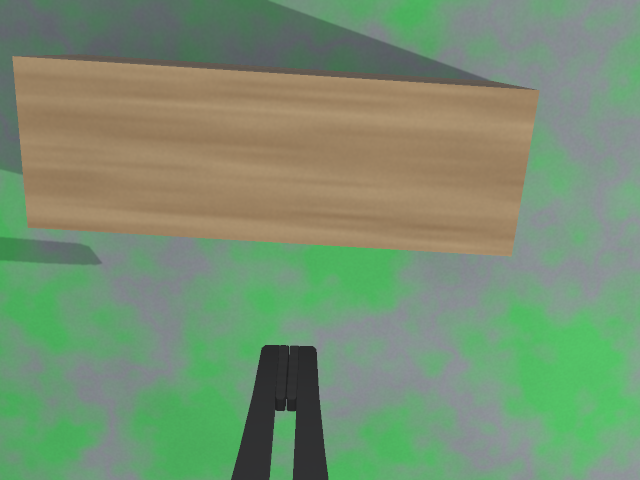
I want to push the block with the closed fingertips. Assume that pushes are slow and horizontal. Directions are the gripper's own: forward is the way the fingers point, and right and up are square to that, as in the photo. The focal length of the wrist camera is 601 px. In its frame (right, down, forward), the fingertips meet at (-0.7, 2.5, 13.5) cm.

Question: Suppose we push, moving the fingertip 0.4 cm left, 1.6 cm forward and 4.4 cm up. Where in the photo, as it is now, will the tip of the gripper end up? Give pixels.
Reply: (272, 140)

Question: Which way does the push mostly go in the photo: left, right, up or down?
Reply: up

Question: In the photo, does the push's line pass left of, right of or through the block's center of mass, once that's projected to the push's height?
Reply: Through it

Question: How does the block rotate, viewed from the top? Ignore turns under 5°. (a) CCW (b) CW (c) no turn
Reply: c

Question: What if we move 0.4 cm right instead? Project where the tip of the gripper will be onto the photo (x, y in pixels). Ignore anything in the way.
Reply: (308, 351)
